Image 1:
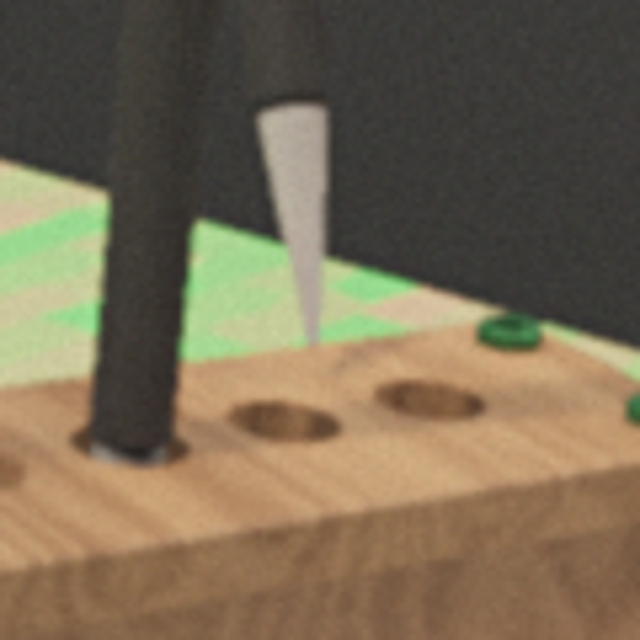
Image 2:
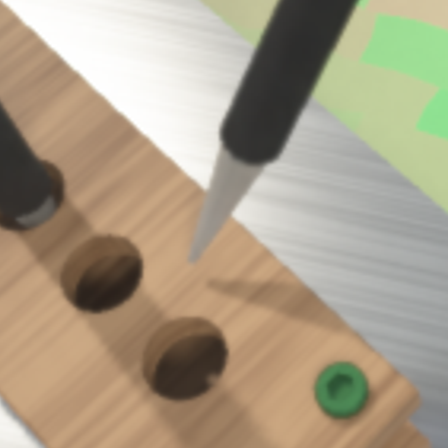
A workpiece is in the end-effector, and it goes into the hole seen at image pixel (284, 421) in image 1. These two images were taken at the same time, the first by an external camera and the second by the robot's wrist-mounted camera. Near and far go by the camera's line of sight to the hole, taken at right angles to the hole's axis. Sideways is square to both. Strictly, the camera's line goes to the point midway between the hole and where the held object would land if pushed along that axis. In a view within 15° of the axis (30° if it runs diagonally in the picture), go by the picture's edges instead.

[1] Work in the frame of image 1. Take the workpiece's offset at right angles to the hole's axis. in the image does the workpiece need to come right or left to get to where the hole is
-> left
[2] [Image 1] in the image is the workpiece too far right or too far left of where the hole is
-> too far right
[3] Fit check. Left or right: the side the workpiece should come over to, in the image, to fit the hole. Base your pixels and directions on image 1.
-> Left
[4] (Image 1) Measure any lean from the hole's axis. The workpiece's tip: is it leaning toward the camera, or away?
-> toward
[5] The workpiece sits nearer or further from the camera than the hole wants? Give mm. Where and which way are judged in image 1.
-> Further, 10 mm.
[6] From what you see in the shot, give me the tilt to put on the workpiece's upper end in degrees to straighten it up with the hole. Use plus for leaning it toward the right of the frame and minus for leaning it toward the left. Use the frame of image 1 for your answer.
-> 12°
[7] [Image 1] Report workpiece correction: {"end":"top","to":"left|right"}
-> {"end":"top","to":"right"}
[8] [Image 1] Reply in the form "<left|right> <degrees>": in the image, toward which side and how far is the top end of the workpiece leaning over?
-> left 12
